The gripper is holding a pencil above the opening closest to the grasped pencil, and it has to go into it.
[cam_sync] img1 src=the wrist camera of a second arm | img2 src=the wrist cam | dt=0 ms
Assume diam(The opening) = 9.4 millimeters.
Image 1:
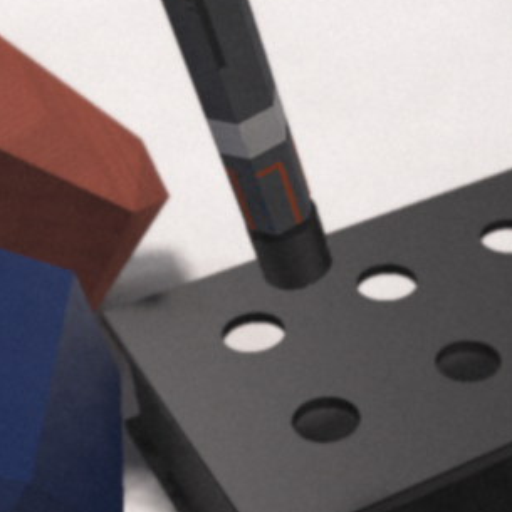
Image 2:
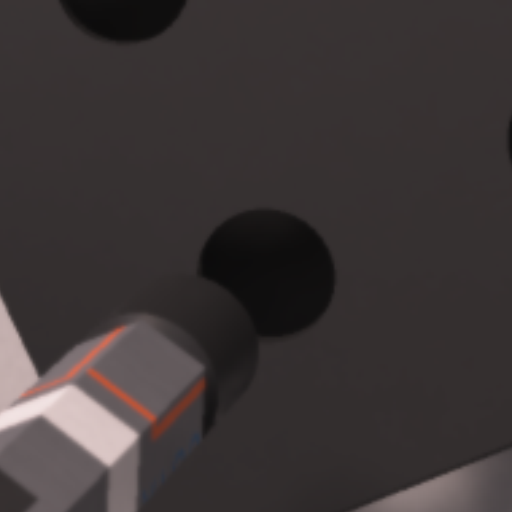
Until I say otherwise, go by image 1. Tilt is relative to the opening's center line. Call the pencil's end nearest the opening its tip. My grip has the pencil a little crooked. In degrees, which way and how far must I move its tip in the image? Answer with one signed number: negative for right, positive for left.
10°
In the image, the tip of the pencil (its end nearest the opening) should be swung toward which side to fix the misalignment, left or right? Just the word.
left
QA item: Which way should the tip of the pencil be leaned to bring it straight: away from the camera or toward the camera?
The tip should be leaned 7° toward the camera.
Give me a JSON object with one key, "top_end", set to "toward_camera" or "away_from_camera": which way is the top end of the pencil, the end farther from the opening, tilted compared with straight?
{"top_end": "toward_camera"}
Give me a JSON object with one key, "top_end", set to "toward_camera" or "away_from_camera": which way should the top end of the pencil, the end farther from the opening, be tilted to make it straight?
{"top_end": "away_from_camera"}
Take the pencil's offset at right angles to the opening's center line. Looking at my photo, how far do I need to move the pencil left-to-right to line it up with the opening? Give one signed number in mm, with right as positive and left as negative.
+1.6 mm
